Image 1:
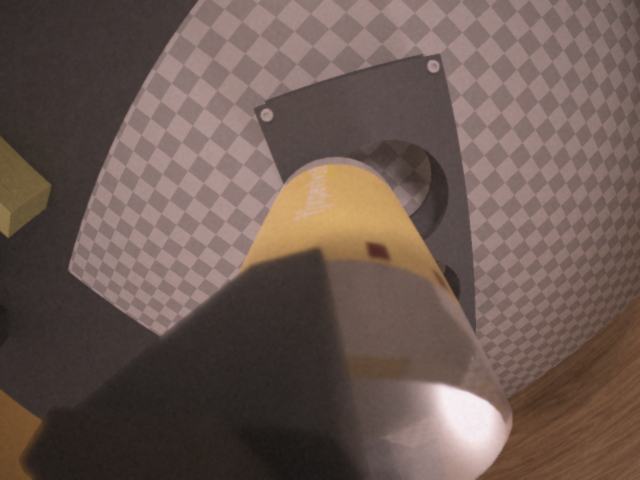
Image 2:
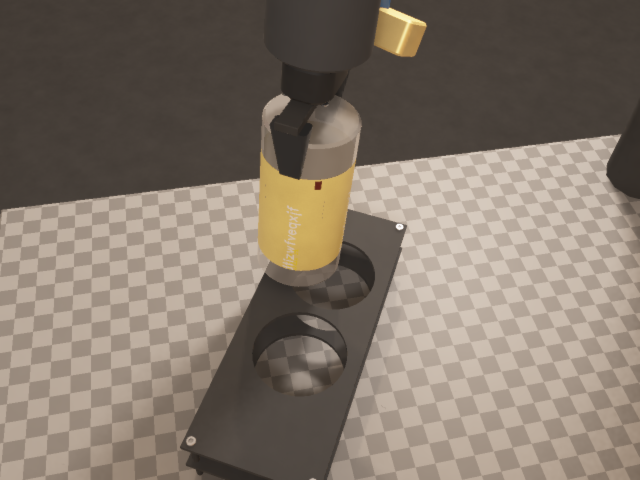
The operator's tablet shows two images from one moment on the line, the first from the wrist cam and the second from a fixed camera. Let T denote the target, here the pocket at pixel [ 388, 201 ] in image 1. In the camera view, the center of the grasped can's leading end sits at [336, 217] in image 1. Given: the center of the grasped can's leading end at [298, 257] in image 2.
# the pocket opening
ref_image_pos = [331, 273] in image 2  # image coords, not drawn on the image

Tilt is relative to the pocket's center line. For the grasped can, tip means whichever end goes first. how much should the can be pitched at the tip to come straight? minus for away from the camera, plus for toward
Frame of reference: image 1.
+6.4°
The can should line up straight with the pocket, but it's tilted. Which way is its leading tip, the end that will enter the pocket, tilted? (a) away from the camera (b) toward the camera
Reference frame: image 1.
a
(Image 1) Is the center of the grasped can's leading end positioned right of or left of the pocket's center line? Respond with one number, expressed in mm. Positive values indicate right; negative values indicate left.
-29
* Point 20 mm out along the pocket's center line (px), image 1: [395, 218]
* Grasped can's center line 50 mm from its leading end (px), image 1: [337, 262]
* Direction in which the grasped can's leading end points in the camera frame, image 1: [0.01, -0.40, 0.92]
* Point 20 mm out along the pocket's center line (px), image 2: [333, 257]
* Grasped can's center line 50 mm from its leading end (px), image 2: [302, 211]
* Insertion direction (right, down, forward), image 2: [-0.05, 0.63, 0.78]
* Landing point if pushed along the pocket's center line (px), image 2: [298, 260]
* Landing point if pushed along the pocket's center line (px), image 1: [335, 213]
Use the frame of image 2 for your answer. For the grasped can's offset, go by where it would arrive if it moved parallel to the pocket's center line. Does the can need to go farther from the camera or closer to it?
Closer to the camera, by 10 mm.
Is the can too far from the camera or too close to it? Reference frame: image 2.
Too far from the camera, by 10 mm.
